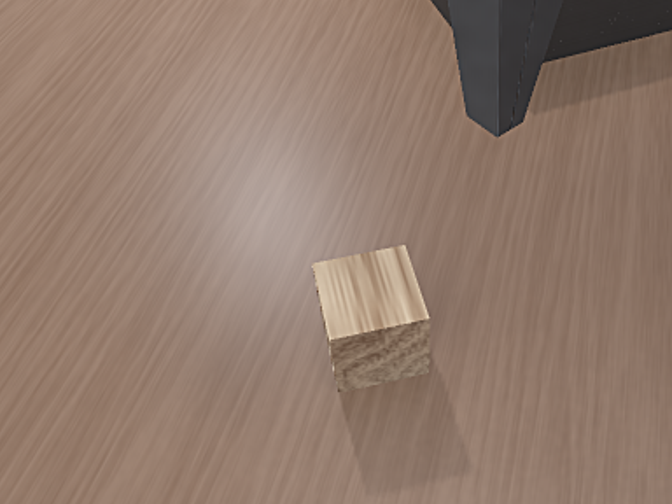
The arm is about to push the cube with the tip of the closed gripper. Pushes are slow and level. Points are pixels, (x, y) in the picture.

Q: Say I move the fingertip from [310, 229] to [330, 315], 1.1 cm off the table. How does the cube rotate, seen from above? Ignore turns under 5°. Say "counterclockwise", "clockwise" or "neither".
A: counterclockwise

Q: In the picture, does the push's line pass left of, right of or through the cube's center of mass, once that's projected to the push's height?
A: Left of it
